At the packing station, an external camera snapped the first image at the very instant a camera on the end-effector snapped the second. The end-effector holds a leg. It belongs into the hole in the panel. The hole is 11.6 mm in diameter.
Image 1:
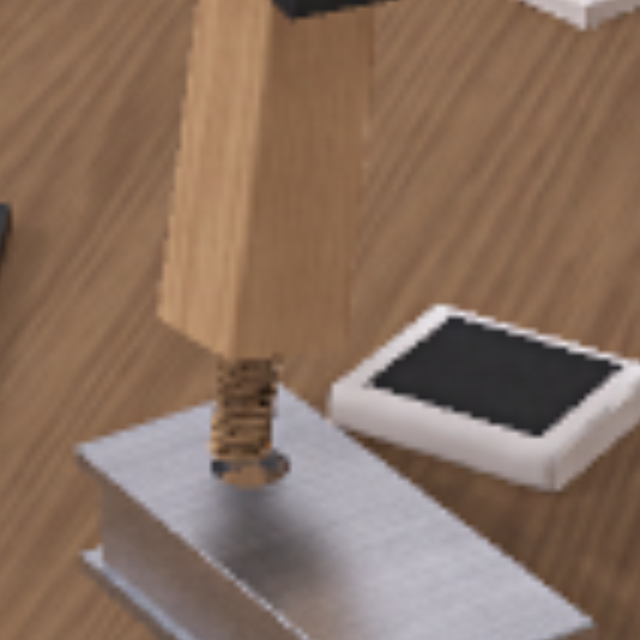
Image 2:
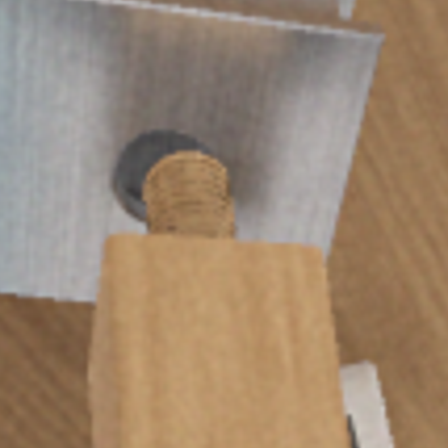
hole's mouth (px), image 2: (164, 179)
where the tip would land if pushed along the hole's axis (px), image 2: (186, 177)
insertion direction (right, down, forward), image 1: [0.02, 0.78, 0.62]
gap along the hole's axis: 0.0013 m
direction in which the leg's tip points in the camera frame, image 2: [-0.08, -0.85, 0.52]
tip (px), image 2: (186, 183)
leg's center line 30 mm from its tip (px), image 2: (207, 385)
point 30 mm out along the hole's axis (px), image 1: (245, 298)
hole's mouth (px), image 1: (250, 466)
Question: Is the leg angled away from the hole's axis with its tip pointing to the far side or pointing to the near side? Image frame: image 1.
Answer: near side
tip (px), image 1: (239, 453)
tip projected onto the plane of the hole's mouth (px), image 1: (239, 461)
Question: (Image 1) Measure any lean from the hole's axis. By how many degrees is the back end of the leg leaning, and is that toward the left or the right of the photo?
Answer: 7°, toward the right.
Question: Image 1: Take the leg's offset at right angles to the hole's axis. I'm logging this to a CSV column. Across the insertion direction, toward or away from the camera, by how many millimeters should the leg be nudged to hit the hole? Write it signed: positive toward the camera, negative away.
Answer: 1.8
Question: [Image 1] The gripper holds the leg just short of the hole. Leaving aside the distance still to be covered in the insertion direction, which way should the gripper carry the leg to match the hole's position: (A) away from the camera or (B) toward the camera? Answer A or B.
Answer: B
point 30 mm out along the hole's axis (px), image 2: (166, 334)
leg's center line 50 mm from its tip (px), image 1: (272, 147)
